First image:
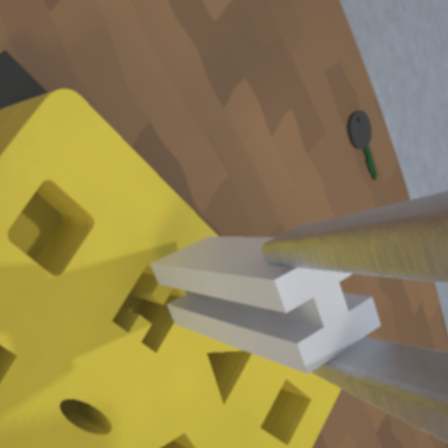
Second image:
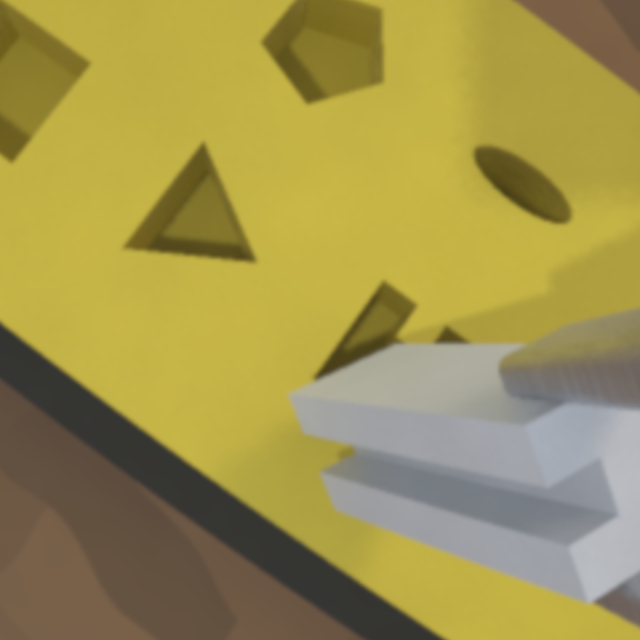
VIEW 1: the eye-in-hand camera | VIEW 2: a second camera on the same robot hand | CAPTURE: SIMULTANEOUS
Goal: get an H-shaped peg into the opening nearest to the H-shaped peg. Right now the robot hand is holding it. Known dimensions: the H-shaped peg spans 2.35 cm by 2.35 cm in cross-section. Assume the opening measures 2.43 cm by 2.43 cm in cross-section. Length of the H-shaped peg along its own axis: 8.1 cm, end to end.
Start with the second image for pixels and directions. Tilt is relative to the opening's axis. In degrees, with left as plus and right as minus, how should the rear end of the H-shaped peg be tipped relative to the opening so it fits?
+16°
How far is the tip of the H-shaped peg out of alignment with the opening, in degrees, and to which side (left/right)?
16 degrees, left
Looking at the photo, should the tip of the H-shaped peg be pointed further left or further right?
It should be pointed further right.
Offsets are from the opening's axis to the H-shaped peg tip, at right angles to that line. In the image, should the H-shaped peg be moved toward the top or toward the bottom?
Top
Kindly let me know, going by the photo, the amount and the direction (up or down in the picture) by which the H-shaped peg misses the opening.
Down, 12 mm
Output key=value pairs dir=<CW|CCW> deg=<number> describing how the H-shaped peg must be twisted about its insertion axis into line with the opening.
dir=CCW deg=31
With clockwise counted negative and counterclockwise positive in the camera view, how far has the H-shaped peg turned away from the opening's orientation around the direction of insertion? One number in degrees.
-31°
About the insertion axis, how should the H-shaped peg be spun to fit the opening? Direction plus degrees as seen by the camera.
CCW 31°
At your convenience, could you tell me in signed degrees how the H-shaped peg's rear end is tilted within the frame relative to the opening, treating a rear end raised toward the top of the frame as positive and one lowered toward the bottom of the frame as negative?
-4°
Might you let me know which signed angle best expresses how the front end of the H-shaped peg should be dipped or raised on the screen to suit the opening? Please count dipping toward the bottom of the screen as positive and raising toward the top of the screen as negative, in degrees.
+4°
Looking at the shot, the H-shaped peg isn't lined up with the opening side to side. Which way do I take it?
Right
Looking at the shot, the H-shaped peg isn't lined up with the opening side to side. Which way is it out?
Left
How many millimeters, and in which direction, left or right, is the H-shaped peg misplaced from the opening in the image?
8 mm, left
